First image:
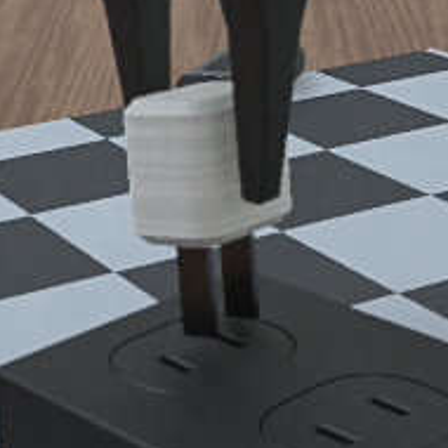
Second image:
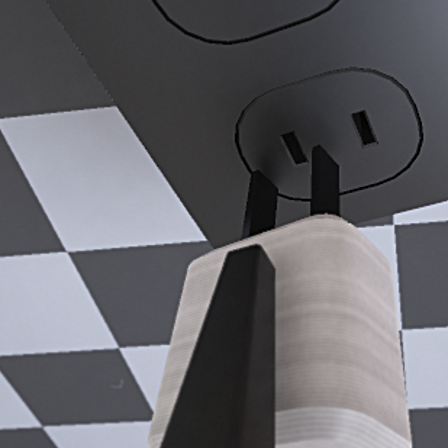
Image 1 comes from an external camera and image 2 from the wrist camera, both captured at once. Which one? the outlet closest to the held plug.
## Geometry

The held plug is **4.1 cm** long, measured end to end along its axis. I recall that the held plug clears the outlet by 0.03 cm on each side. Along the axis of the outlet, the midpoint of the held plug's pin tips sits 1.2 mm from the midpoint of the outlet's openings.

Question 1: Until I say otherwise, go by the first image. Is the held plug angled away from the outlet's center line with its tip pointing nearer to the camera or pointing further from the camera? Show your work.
If it were straight, the held plug would be seen about 66° from end-on
It's seen about 75° from end-on
Its rear end leans 75 - 66 = 9° further from the camera, so its tip points nearer to the camera
Answer: Nearer
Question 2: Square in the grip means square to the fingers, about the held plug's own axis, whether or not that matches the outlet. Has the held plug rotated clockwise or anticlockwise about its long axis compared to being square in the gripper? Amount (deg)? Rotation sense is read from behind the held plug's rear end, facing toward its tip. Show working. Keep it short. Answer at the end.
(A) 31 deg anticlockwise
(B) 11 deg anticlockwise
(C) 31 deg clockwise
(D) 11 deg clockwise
Across its tip, its midline runs from (207, 325) to (237, 328)
Square in the fingers, that would run from (209, 324) to (235, 329)
So it's rolled about 11° anticlockwise
Answer: B
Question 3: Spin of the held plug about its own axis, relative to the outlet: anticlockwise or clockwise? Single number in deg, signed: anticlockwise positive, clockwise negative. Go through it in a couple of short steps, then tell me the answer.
Across its tip, its midline runs from (207, 325) to (237, 328)
Matched to the outlet, that would run from (209, 324) to (235, 329)
So it's rolled about 12° anticlockwise
Answer: +12
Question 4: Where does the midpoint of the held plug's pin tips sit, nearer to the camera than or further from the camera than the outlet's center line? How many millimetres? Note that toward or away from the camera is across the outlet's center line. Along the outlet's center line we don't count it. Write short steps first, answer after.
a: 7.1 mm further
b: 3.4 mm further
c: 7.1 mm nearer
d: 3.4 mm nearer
The first image: tip at (222, 327), outlet at (202, 351)
The second image: tip at (294, 167), outlet at (328, 140)
Let g be the gap along the axis, d the offset away from the first image's camera, and s the offset to the right in the first image
s ≈ 3.4 mm
In the first image it looks 4.0 mm out along the axis: 0.9 g + 0.43 d = 4.0
In the second image it looks -6.1 mm across the axis (right is positive): -0.43 d - 0.9 s = -6.1
Solving: g = 1.1 mm, d = 7.1 mm
Answer: a
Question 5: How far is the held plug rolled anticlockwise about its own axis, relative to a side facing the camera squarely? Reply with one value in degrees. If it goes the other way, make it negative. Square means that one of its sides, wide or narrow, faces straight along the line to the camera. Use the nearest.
-36
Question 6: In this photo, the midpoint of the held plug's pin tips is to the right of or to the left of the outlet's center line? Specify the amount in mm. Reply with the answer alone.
Right, 3.4 mm
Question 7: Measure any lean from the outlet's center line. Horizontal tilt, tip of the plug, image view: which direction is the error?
Right
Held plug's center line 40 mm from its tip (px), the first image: (204, 96)
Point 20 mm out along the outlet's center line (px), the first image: (199, 240)
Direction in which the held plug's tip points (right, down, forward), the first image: [0.08, 0.99, 0.15]
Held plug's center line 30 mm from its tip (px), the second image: (282, 356)
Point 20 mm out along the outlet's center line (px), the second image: (331, 232)
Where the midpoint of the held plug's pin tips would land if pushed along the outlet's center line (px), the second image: (295, 162)
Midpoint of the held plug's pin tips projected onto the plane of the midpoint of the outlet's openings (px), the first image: (222, 333)
